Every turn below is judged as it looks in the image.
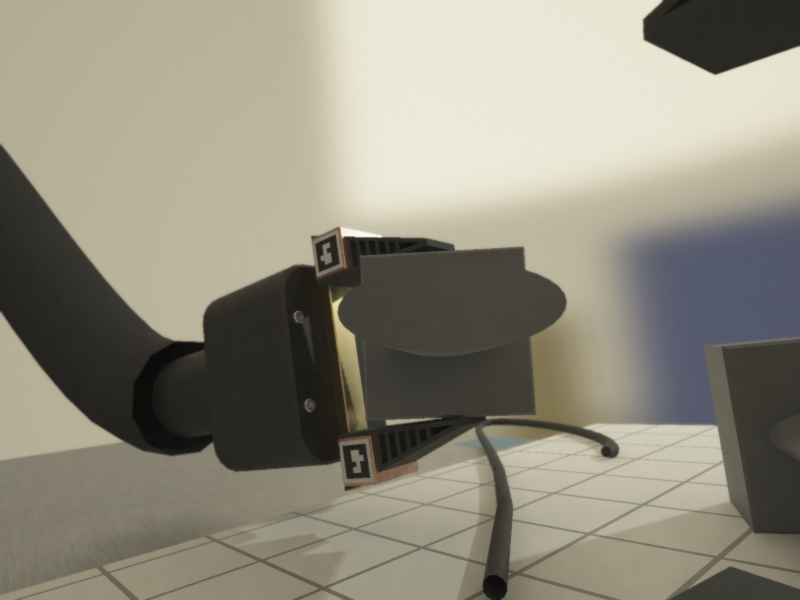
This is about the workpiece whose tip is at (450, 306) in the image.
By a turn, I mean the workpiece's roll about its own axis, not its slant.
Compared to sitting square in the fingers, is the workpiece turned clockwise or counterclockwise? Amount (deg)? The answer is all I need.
clockwise, 7°
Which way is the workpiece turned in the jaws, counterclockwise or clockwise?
clockwise
